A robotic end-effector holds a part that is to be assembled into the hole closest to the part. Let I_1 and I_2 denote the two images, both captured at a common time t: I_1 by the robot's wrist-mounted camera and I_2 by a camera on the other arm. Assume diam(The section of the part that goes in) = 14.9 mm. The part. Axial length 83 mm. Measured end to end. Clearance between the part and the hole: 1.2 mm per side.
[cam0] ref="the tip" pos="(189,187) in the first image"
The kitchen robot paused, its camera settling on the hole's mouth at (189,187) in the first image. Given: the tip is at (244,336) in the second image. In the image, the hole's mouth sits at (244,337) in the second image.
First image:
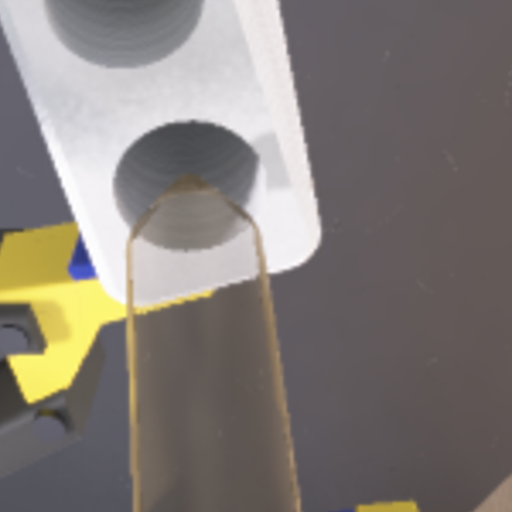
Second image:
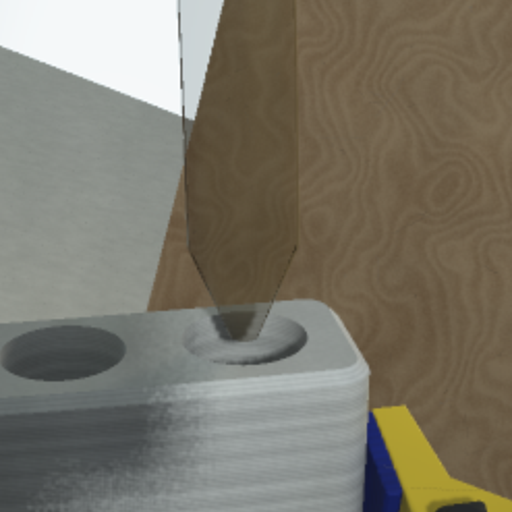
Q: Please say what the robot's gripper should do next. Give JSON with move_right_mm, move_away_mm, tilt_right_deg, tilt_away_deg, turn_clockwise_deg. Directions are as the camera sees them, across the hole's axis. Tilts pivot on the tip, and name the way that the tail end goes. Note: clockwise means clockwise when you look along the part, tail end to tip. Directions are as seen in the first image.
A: {"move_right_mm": 0.0, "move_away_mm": 0.0, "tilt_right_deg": 0, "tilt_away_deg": 0, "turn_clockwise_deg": 0}
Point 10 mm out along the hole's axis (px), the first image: (193,235)
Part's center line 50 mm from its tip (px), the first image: (213,471)
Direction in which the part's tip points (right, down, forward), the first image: [-0.05, -0.52, 0.85]
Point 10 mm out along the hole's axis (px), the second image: (243,269)
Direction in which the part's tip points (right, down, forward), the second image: [0.06, 0.94, 0.34]
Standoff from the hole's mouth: 0.1 mm
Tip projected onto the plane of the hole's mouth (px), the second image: (244,337)
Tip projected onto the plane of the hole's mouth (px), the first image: (189,187)

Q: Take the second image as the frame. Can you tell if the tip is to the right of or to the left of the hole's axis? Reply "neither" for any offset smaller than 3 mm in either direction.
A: neither

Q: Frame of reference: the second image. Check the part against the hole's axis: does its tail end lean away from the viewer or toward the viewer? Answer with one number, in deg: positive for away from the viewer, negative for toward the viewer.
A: 0

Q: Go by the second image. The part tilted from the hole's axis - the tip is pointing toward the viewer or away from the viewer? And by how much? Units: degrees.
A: 0°
